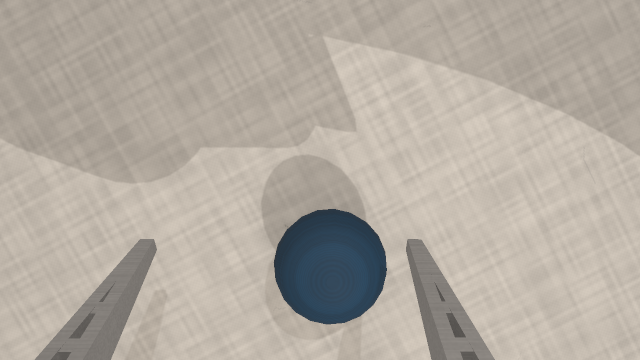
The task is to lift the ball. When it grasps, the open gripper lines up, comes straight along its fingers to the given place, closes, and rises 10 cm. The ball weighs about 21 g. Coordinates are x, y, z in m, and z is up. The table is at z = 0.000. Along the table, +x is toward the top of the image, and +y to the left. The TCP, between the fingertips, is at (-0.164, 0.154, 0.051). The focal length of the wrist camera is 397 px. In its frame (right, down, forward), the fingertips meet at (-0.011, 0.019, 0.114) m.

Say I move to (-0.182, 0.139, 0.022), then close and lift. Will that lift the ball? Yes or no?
Yes

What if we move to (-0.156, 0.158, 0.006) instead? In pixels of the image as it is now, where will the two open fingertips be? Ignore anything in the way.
(192, 199) and (372, 199)

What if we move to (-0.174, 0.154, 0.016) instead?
(193, 249) and (385, 249)

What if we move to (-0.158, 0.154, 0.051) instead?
(155, 223) and (406, 223)

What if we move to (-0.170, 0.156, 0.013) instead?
(190, 237) and (378, 237)

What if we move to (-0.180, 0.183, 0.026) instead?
(103, 272) and (308, 272)

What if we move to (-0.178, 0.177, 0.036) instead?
(105, 275) and (326, 275)

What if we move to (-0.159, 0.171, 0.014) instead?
(149, 209) and (340, 210)
